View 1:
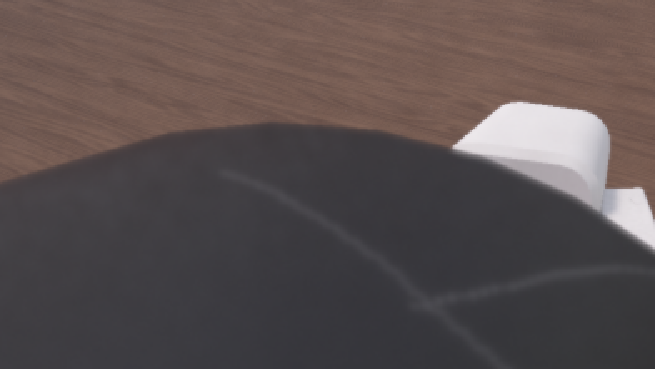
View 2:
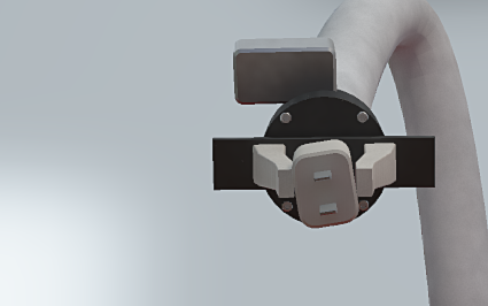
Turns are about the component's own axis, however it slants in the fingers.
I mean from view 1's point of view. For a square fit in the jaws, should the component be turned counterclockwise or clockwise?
counterclockwise

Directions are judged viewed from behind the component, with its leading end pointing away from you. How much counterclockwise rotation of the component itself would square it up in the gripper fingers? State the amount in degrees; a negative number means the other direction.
9

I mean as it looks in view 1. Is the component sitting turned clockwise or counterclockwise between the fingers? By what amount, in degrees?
clockwise, 9°

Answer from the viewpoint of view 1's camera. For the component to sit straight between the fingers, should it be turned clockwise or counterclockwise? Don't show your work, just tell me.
counterclockwise
